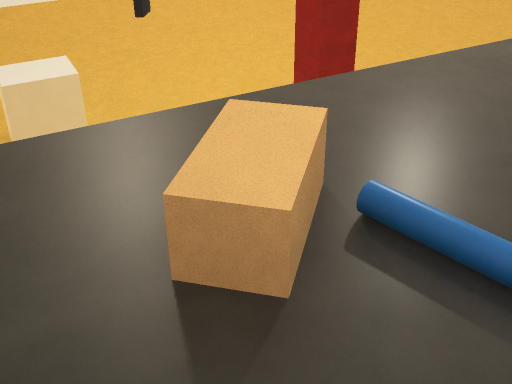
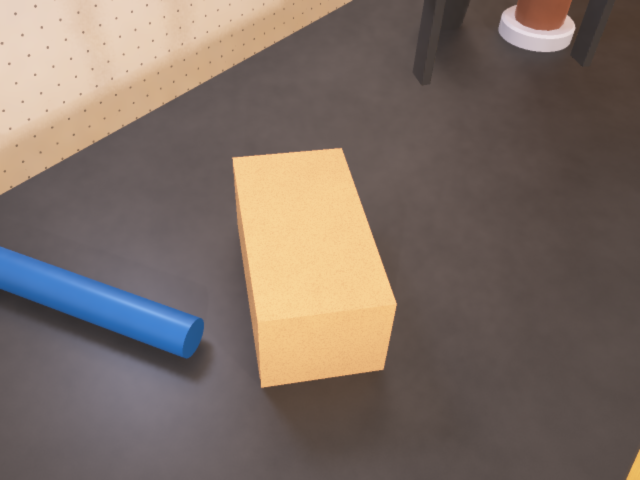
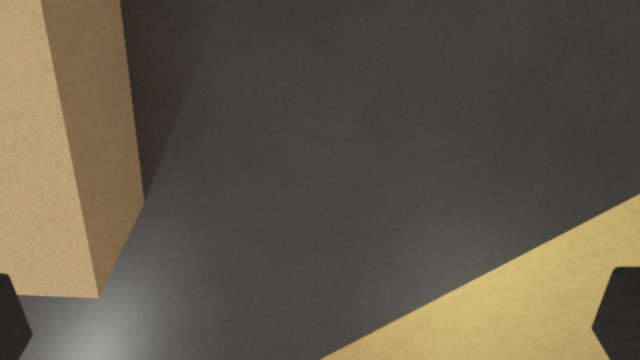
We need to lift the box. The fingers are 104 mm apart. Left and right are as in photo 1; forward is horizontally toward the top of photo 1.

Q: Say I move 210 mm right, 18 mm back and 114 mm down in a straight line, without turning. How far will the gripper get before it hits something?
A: About 205 mm
